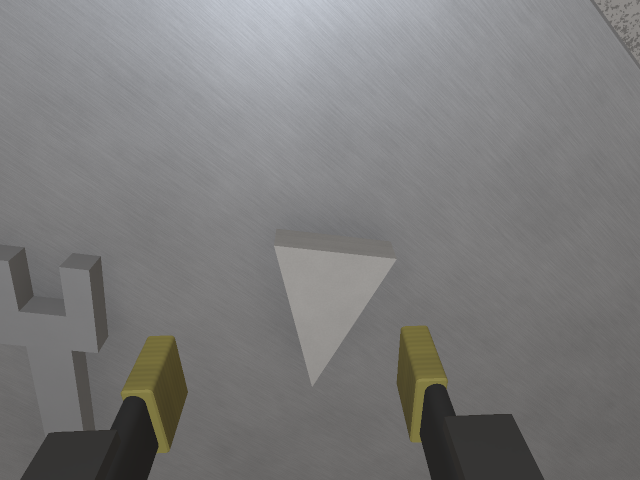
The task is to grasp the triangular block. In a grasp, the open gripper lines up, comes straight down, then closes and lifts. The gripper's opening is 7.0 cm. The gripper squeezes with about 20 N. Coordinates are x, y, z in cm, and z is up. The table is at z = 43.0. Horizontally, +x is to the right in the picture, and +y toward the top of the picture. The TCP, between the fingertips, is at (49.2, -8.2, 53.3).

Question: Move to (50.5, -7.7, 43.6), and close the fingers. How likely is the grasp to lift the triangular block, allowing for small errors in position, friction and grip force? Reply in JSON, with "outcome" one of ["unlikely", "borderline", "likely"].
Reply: {"outcome": "borderline"}

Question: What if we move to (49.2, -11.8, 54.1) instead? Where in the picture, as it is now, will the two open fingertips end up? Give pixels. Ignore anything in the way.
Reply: (192, 458) and (393, 450)

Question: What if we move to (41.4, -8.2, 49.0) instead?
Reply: (17, 291) and (189, 284)
